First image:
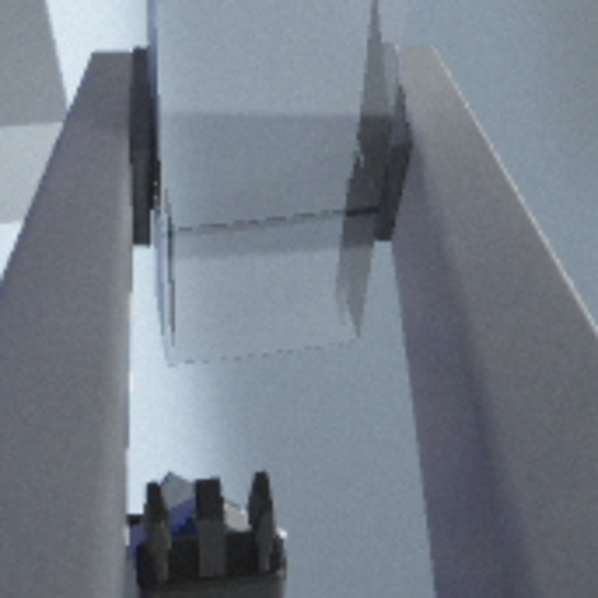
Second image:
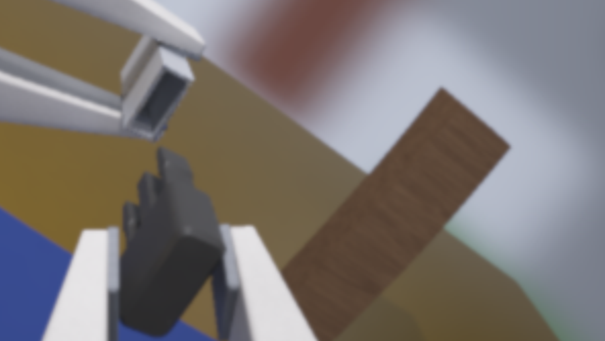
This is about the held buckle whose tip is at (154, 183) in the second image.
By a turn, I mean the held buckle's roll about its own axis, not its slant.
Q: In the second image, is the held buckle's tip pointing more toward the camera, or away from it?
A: away
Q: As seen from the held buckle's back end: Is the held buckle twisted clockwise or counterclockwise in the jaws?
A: clockwise
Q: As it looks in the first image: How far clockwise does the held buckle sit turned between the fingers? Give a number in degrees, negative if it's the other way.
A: -28.6
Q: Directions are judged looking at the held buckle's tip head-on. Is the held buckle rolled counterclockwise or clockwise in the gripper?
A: counterclockwise
